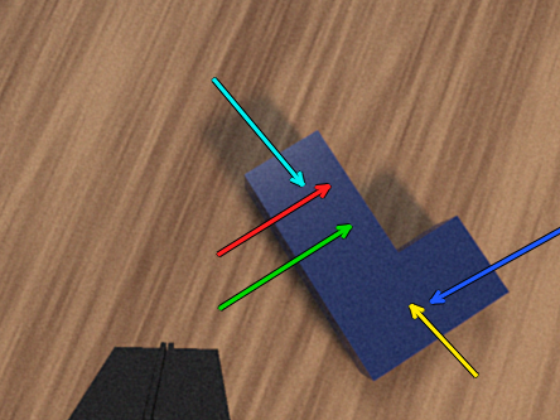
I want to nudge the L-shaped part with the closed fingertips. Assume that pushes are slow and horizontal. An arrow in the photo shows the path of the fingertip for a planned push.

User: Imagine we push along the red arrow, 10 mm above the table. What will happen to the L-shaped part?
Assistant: It slides, and turns clockwise by about 35° (seen from above).

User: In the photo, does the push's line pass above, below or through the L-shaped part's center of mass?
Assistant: Above it

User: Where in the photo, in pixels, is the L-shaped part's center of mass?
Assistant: [363, 258]

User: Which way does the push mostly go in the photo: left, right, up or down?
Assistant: right

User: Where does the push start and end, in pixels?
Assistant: From [219, 254] to [328, 186]
